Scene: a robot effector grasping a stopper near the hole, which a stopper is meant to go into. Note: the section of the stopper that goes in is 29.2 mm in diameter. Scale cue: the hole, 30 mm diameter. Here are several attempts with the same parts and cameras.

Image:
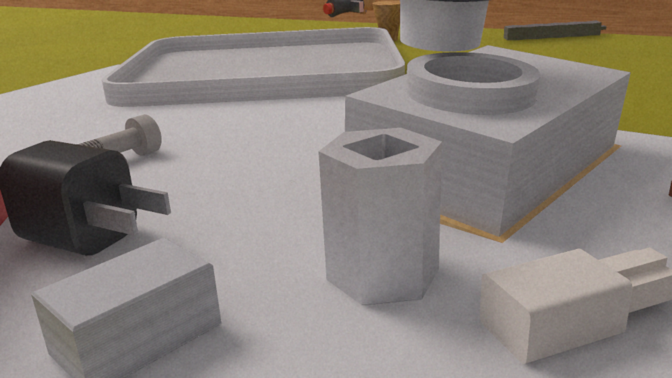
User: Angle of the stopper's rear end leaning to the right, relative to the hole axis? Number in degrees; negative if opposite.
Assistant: 0

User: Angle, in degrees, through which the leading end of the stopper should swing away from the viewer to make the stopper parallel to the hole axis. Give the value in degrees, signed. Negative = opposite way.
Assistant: 0

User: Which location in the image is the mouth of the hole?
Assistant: (472, 68)

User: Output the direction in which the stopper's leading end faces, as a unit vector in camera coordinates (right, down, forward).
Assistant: [-0.02, 0.89, 0.46]

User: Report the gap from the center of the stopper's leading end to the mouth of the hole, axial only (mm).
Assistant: 2

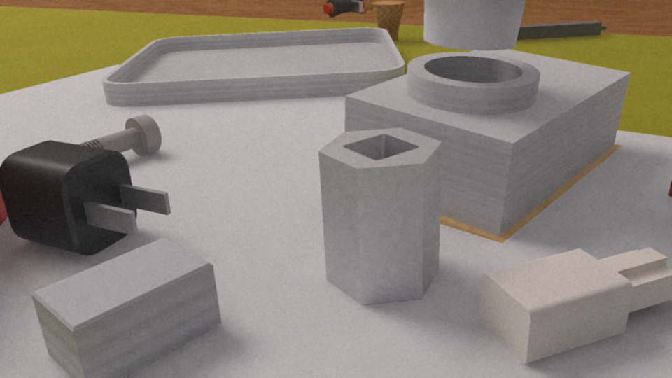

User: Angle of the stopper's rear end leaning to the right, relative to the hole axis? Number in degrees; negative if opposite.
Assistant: 1

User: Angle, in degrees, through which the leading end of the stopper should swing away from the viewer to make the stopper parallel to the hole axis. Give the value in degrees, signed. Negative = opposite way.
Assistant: 3

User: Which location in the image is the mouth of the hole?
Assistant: (472, 68)

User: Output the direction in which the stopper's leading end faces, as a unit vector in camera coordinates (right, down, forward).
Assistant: [-0.04, 0.91, 0.41]

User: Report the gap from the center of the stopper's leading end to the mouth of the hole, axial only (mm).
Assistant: 8

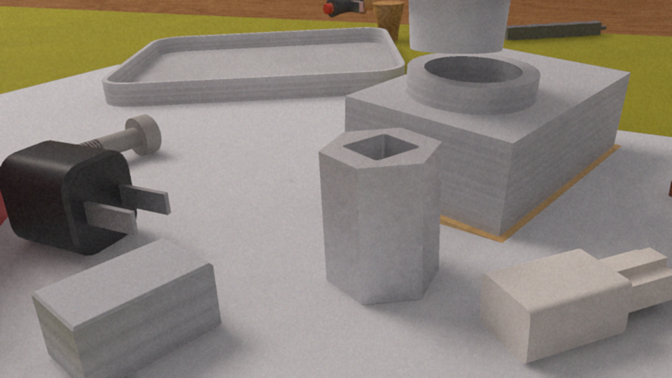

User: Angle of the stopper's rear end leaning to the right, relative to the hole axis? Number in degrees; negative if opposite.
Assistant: -2

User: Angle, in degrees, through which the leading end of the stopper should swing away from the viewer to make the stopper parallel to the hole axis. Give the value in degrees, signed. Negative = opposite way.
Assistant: 7

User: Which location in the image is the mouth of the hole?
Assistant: (472, 68)

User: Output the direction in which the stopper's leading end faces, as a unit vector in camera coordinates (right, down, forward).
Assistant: [0.00, 0.94, 0.33]

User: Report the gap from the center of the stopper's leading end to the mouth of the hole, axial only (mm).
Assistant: 7

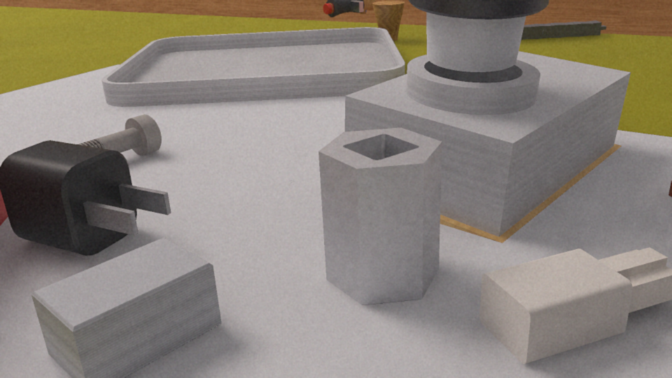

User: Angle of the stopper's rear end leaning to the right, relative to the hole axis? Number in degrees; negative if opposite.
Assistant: -1

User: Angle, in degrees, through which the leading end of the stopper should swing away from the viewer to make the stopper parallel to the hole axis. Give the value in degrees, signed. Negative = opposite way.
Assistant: -3

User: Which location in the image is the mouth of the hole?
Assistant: (472, 68)

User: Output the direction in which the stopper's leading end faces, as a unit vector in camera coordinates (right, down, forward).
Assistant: [0.01, 0.87, 0.50]

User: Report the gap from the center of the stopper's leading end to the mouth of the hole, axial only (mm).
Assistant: 3

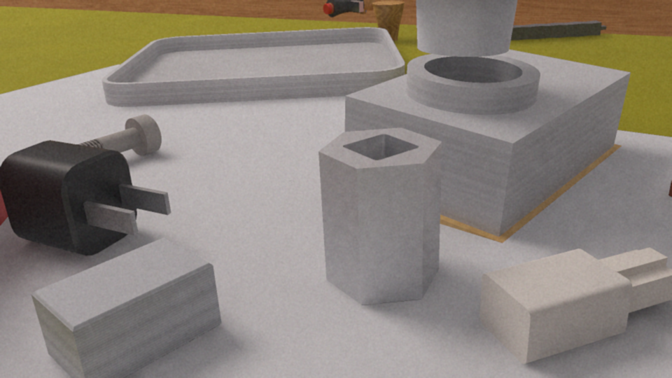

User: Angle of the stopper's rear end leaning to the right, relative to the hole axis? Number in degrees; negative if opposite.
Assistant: -2

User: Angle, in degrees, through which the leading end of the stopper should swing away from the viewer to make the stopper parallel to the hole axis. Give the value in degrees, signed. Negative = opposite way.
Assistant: 3

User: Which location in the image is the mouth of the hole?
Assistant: (472, 68)

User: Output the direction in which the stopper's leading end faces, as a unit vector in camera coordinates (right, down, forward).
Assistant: [0.01, 0.92, 0.39]

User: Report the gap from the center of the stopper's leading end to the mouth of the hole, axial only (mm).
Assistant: 6

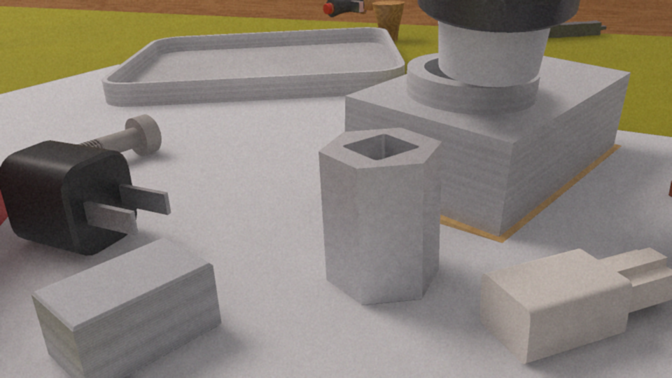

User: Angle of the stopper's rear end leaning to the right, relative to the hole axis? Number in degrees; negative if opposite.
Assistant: 0

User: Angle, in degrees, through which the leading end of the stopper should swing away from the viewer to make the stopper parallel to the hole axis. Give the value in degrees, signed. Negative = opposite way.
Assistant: -8

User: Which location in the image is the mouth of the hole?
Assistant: (472, 68)

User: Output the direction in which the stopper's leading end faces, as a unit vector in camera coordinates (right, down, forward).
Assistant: [0.02, 0.82, 0.58]

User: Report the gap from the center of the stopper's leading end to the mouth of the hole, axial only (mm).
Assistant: 6

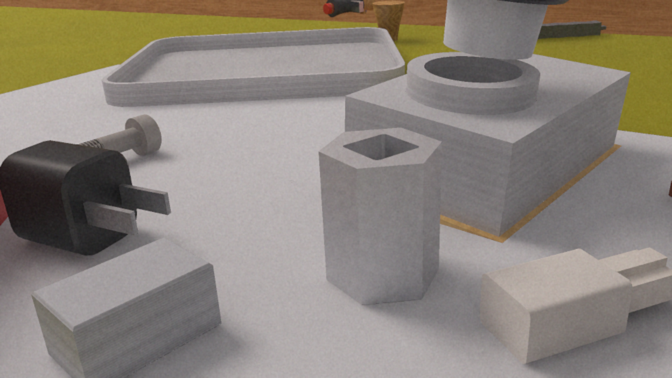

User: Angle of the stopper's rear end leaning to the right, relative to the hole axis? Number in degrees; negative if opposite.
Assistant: 5

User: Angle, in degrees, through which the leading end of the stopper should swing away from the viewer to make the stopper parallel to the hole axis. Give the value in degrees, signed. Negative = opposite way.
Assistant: 3

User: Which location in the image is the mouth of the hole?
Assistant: (472, 68)

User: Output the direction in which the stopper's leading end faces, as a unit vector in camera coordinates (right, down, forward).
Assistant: [-0.10, 0.90, 0.43]

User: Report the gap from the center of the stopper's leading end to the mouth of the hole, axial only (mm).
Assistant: 5
